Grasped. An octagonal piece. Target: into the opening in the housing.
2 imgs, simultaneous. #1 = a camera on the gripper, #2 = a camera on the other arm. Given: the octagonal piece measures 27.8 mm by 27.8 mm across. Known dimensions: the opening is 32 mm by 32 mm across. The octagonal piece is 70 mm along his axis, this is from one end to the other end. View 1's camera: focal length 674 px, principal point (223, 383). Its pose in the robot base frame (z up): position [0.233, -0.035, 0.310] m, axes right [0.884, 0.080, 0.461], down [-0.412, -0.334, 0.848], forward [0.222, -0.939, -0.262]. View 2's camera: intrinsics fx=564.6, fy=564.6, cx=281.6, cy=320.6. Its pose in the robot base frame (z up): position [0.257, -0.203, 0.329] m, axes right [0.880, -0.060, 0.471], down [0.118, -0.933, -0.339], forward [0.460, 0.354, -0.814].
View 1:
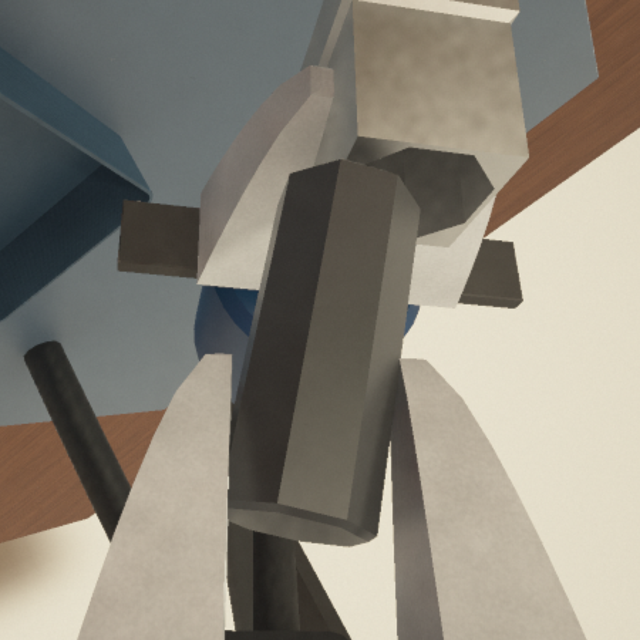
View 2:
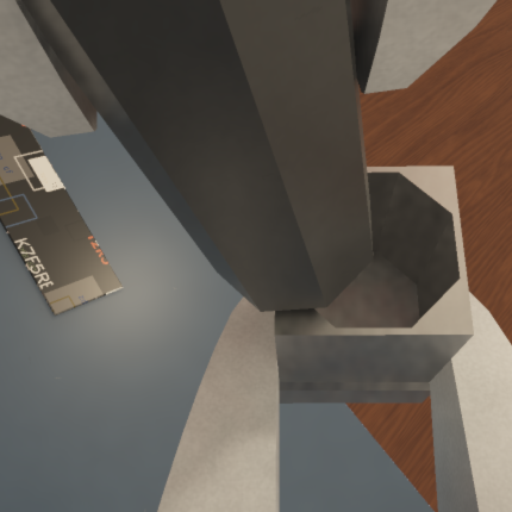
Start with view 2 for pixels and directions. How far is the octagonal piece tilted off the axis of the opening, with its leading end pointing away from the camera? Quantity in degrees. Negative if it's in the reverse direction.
2
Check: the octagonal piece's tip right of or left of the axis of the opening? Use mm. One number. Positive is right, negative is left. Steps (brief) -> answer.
Leading end at (294, 239), opening at (368, 246)
Gap along the axis ≈ 2.6 mm
Pushed straight in, it lands at (294, 246)
Its miss has a component of 74.0 px left
Scale that way ≈ 5.43 px/mm
Offset = 74.0 / 5.43 = 13.6 mm
Final answer: -13.6
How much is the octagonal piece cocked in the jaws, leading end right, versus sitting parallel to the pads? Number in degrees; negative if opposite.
10
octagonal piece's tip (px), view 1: (347, 202)
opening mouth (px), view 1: (409, 198)
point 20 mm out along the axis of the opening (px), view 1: (414, 281)
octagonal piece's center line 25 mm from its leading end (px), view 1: (329, 306)
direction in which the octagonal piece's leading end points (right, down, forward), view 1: [0.21, -0.92, 0.33]
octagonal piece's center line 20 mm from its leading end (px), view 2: (270, 177)
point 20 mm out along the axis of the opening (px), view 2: (385, 184)
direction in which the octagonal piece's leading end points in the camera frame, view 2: [0.20, 0.33, 0.92]
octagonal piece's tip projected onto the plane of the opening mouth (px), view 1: (347, 191)
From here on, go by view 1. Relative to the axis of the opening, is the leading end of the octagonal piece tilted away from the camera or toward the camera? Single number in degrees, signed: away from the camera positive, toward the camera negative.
3
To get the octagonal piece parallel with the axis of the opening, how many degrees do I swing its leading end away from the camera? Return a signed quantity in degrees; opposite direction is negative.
-3
